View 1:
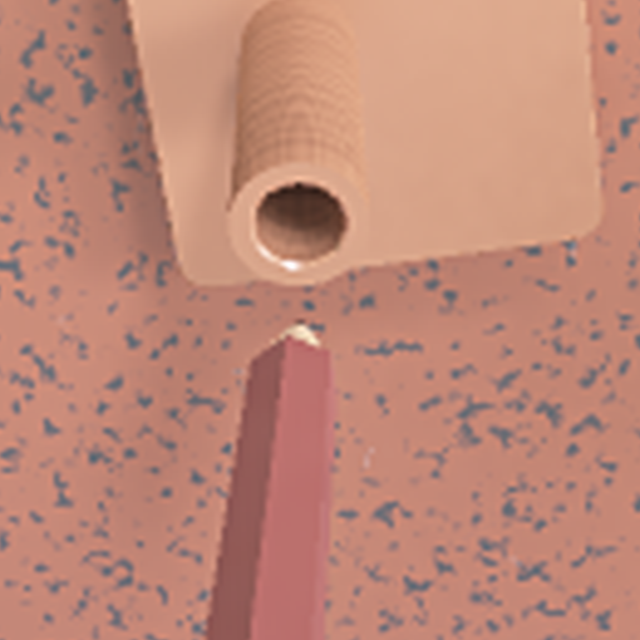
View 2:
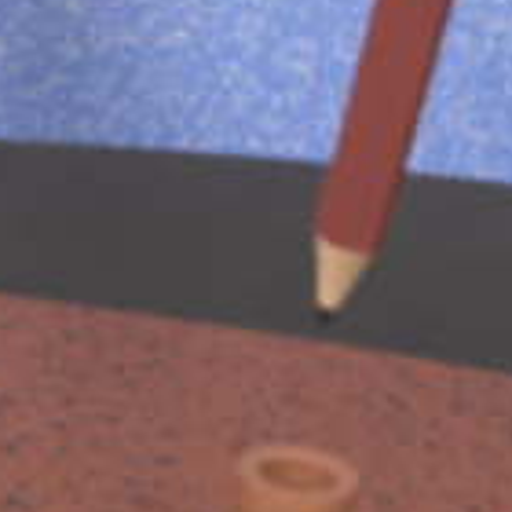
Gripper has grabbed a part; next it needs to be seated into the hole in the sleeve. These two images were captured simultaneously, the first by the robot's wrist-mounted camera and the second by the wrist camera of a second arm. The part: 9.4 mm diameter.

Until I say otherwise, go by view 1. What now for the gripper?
Tilt the part's rear end 2.6 deg right and 9.9 deg away from the camera, pivoting on its leading end. Move the part 0.7 mm away from the camera. Then guide it straight in.
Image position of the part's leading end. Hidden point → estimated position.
(299, 324)
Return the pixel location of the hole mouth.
(299, 225)
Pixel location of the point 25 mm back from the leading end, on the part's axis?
(287, 435)
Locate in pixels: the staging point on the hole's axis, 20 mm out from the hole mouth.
(299, 320)
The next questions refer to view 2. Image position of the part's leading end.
(322, 325)
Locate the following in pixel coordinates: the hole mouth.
(298, 471)
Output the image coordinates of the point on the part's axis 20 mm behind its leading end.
(362, 187)
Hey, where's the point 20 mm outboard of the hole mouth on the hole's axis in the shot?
(318, 335)
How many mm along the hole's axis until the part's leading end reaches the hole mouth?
21.7 mm
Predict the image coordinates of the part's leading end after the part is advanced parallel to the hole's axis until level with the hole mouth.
(301, 473)
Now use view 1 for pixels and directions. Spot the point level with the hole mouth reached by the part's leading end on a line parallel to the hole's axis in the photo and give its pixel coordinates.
(299, 220)
